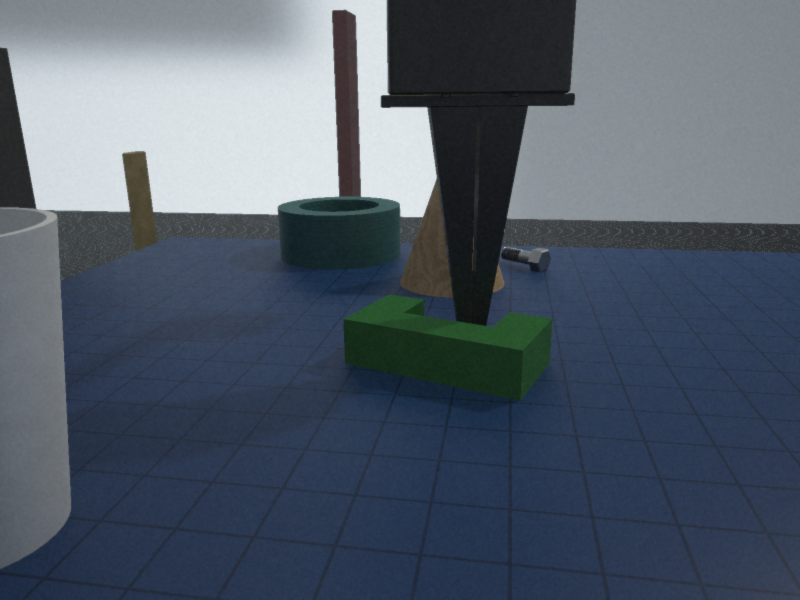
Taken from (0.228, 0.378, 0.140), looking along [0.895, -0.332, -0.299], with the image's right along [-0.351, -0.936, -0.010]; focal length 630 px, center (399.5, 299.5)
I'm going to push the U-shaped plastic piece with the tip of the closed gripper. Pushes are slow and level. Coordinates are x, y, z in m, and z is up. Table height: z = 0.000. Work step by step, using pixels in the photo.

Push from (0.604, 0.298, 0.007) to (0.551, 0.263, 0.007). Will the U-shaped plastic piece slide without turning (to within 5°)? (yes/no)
Center of mass: (443, 344)
Path: (313, 321) to (393, 341)
The line of the push goes through the center of mass.
That leaves almost no lever to turn it.
Answer: yes
